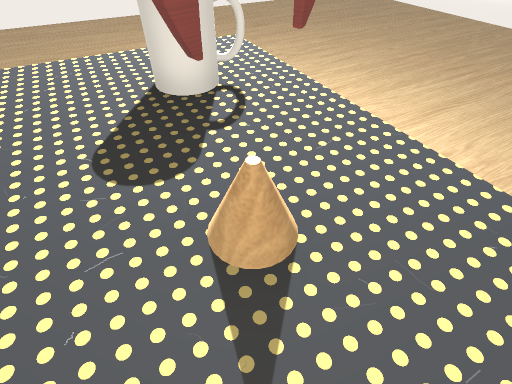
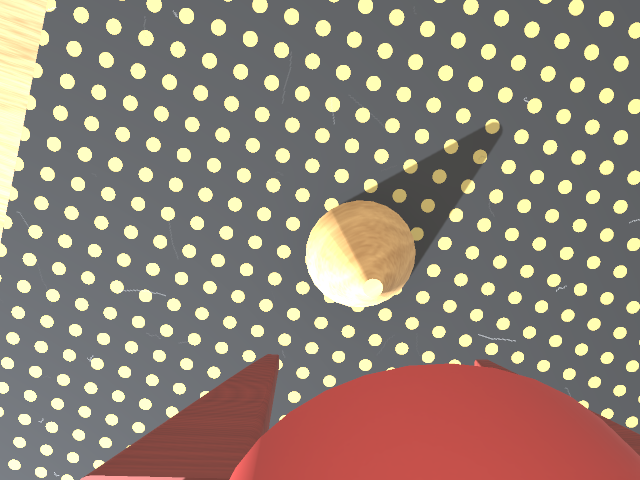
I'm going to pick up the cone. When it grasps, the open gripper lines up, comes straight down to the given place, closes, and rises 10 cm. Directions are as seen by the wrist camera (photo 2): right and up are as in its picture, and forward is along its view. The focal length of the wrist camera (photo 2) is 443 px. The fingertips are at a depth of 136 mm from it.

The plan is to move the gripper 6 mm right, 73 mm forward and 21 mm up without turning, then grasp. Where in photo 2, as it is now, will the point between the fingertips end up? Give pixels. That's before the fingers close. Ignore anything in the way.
(369, 276)

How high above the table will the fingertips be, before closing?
43 mm

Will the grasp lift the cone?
Yes
